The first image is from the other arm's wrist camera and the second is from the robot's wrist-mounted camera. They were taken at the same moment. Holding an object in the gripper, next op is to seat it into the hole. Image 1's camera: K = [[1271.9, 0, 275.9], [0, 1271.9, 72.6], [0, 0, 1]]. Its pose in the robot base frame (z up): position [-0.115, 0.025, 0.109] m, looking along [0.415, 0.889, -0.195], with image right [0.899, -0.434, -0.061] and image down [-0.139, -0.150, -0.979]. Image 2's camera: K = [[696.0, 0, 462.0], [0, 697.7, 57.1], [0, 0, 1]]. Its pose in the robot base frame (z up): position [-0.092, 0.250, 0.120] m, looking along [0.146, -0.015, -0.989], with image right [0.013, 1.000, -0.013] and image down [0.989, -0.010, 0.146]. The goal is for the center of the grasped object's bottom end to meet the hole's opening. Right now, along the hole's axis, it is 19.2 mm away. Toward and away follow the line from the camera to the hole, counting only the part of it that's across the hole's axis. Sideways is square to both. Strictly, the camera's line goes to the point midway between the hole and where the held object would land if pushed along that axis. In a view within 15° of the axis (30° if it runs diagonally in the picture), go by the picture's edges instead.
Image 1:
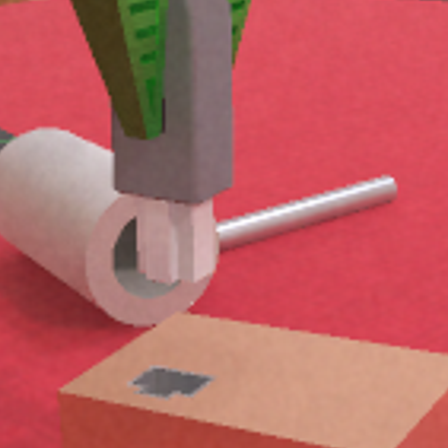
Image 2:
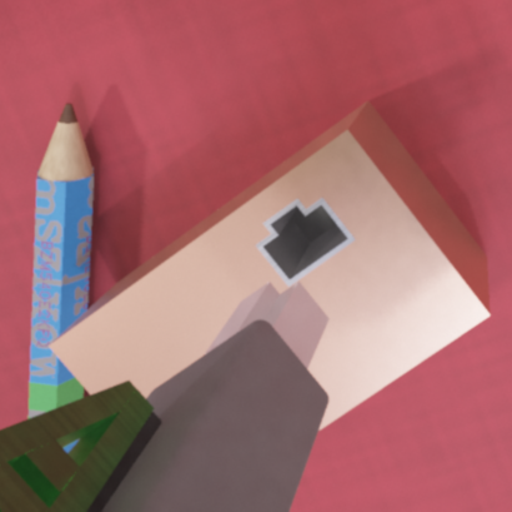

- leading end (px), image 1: (176, 271)
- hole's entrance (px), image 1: (171, 381)
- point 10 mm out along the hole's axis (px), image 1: (167, 327)
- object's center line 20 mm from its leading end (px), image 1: (173, 161)
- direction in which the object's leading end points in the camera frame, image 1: [0.01, 0.98, 0.21]
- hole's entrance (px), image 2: (305, 242)
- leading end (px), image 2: (281, 321)
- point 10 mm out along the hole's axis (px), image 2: (289, 270)
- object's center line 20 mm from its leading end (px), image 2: (223, 425)
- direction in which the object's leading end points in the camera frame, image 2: [0.05, -0.18, 0.98]
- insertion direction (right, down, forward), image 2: [0.01, -0.15, 0.99]
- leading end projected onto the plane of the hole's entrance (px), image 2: (313, 259)
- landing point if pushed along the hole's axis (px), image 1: (184, 374)
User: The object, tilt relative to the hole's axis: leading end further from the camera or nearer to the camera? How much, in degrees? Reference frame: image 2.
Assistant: 3° nearer
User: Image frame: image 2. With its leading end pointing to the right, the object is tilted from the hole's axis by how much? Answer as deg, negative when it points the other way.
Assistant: +1
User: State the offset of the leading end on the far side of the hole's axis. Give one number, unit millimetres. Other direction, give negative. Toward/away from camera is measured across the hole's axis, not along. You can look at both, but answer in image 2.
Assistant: +2
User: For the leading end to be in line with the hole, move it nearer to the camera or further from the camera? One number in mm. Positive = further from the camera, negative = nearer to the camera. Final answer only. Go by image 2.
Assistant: -2
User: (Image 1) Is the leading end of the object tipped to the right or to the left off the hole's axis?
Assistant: left
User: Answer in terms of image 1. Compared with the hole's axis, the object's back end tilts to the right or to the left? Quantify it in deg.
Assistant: 3° right
